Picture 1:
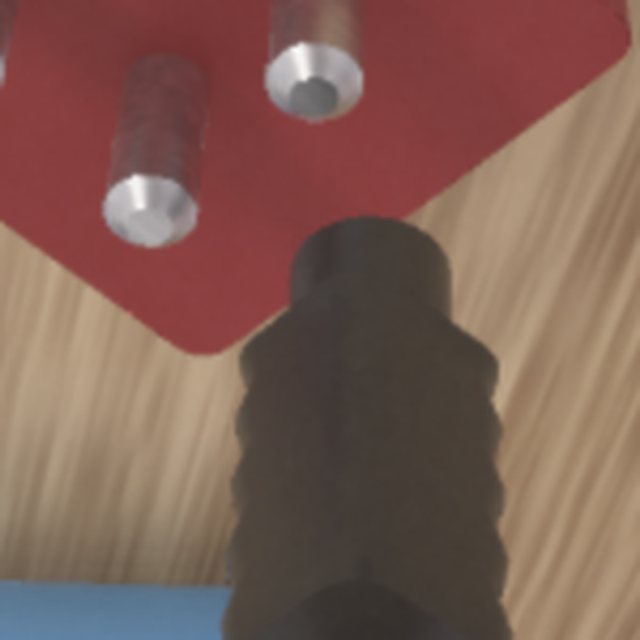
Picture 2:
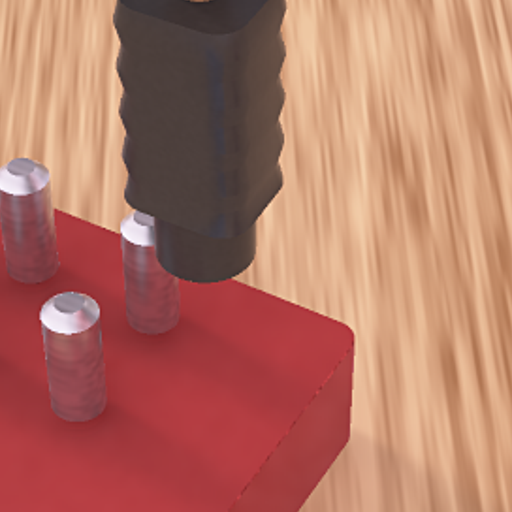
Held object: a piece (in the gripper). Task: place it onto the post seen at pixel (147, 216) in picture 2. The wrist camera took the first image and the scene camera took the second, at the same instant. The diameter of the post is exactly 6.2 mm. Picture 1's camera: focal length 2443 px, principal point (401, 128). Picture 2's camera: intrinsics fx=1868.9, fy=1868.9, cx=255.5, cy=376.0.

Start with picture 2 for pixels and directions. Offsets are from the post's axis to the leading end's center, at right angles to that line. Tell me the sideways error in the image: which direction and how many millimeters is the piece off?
Right, 6 mm
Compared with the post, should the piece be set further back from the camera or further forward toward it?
Further back
